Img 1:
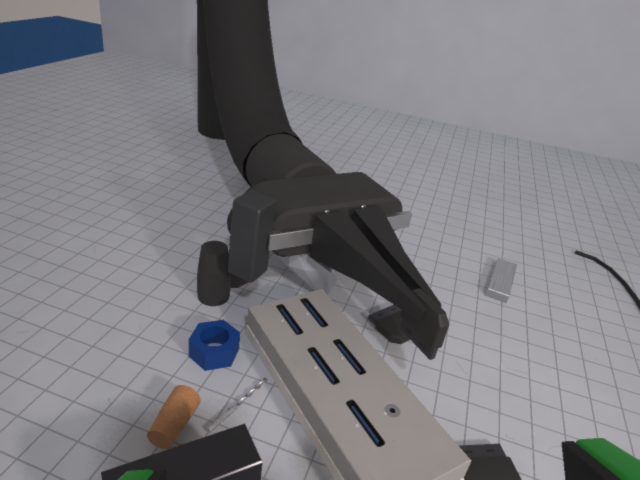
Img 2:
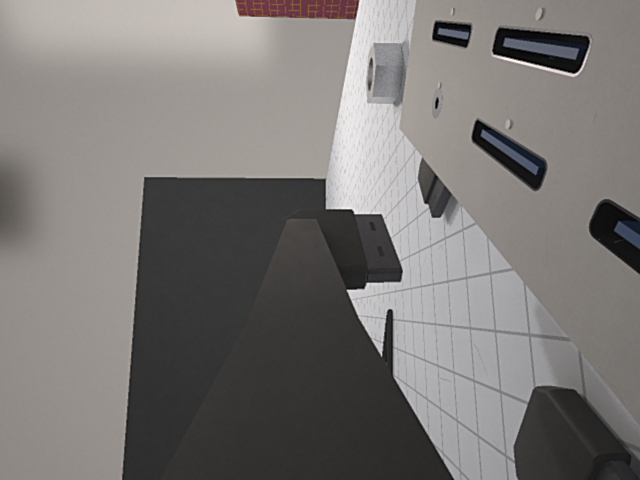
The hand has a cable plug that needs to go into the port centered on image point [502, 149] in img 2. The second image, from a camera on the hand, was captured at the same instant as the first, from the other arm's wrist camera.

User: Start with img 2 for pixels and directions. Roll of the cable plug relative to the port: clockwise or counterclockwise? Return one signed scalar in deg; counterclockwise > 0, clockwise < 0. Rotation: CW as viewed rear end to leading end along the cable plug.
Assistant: -2

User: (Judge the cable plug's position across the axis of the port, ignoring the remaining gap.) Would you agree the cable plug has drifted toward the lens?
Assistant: No

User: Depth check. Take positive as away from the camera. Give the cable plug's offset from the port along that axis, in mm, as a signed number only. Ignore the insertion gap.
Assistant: +35
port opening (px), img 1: (349, 356)
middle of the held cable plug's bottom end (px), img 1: (416, 342)
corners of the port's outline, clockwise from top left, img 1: (332, 341), (339, 338), (366, 372), (359, 375)
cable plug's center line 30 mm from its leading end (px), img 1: (427, 307)
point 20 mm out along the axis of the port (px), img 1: (353, 334)
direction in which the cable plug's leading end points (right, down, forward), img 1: [-0.13, 0.85, 0.50]
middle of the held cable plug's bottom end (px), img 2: (390, 244)
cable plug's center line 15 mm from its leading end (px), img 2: (344, 245)
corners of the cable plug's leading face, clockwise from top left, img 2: (381, 212), (403, 269), (401, 284), (380, 225)
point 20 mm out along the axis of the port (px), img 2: (415, 148)
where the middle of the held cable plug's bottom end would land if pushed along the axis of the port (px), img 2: (441, 244)
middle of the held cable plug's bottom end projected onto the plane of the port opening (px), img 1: (411, 360)

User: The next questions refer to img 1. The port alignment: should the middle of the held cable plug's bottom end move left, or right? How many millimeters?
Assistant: left, 41 mm

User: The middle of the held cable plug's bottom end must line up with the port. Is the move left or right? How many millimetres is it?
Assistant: left, 41 mm
